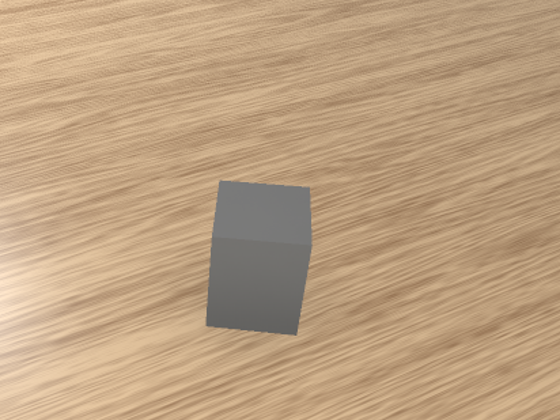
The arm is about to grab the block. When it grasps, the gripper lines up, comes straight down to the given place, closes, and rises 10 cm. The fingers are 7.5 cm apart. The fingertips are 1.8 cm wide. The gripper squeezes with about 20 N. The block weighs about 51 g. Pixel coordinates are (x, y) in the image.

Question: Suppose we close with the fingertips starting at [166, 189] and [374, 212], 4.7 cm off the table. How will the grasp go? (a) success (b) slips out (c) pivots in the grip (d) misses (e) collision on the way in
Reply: d
